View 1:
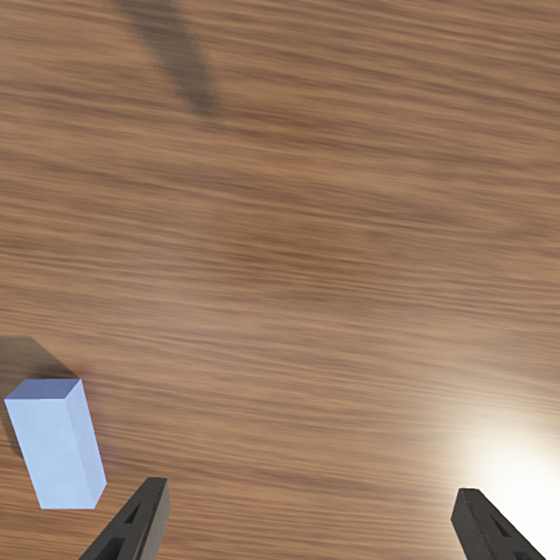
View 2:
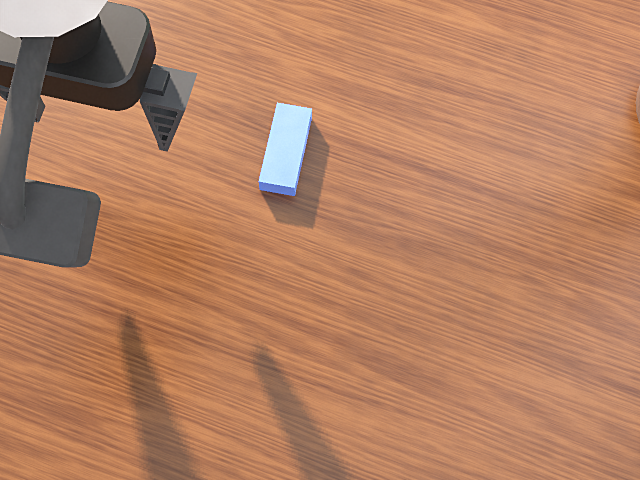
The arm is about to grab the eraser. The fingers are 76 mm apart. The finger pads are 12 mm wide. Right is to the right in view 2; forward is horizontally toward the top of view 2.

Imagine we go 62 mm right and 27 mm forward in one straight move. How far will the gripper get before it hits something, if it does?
All the way
